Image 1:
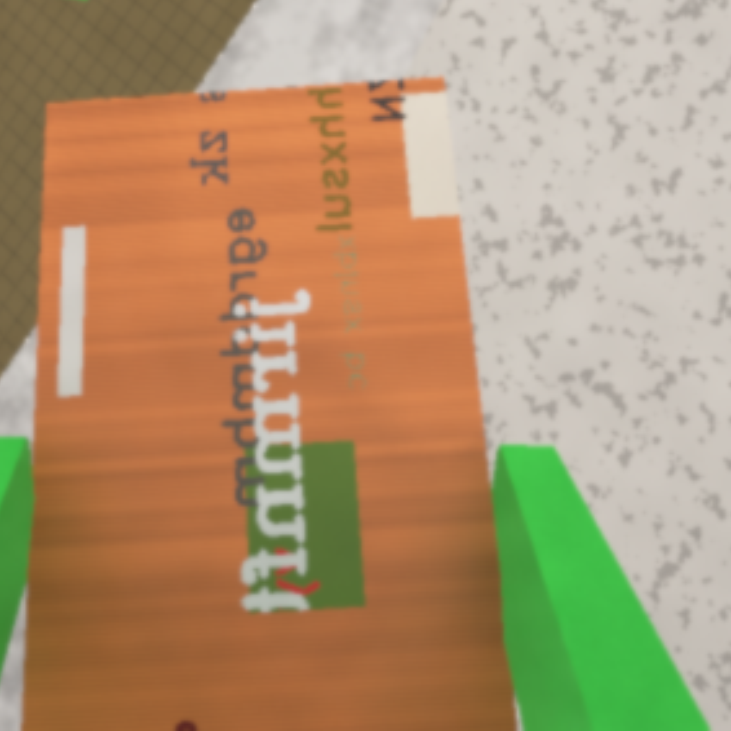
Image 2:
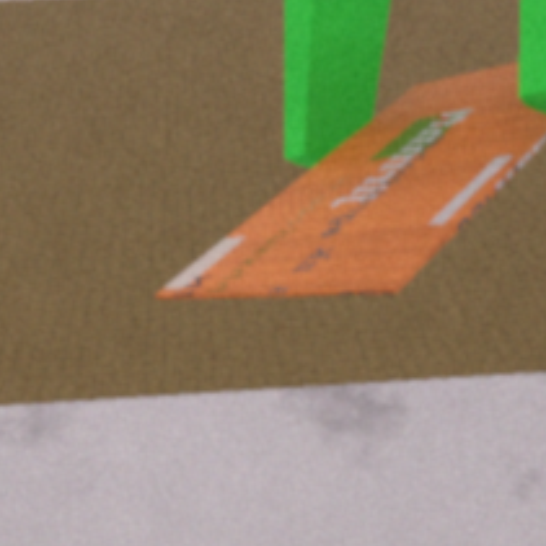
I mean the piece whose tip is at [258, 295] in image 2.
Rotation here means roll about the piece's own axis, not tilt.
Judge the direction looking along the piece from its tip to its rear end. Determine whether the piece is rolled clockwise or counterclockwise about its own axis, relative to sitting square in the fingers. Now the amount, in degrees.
Clockwise, 5°
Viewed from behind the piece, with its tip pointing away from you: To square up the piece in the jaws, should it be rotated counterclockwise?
No
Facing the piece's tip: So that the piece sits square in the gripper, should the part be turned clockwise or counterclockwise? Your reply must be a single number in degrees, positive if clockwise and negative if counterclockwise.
-5
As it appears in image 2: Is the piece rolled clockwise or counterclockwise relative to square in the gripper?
Clockwise
